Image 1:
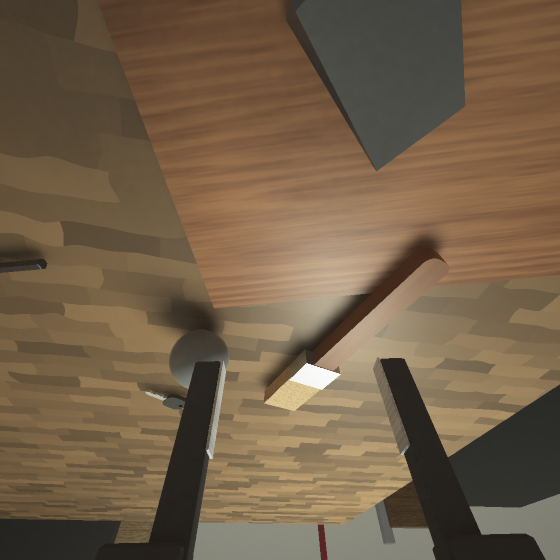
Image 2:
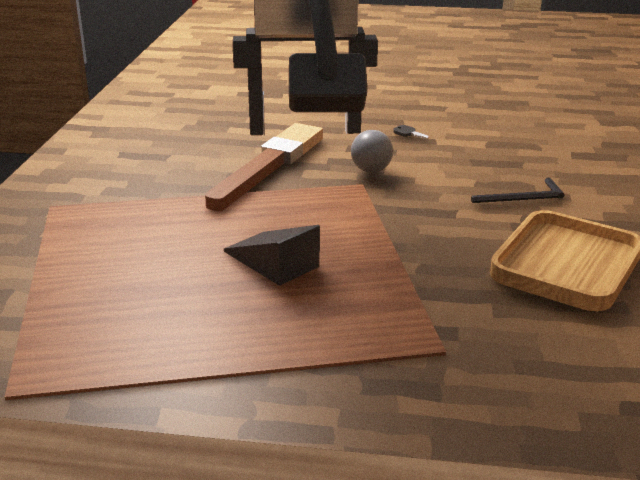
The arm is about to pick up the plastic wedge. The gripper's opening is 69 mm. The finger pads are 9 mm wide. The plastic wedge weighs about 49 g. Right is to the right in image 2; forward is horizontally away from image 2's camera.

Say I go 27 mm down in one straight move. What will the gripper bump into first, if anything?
Nothing
